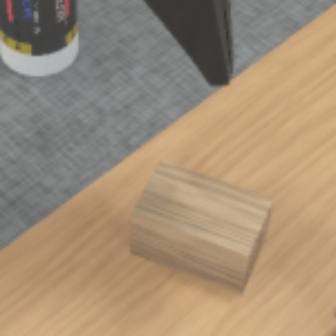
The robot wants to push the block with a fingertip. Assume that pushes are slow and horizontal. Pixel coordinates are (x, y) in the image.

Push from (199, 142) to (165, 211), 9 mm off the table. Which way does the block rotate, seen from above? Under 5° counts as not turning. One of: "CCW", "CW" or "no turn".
CCW
